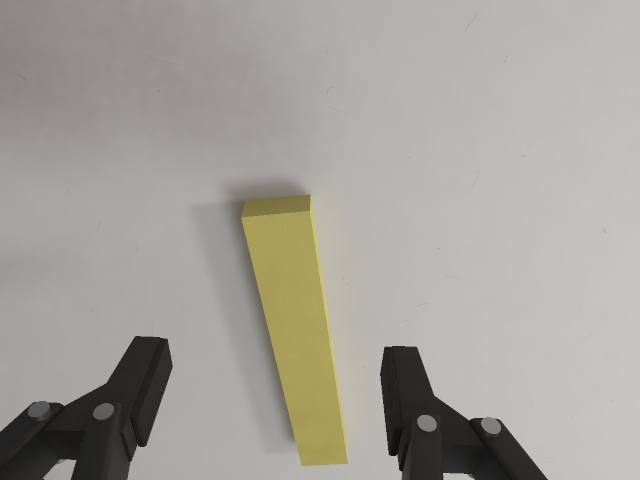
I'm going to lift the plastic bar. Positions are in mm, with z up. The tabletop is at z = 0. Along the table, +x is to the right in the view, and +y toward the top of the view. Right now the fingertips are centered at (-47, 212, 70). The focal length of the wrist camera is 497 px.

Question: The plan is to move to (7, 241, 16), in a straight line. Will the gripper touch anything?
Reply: No.

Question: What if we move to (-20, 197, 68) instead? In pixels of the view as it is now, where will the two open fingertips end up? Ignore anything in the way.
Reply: (267, 382) and (465, 389)

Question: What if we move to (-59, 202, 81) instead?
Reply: (124, 405) and (341, 413)
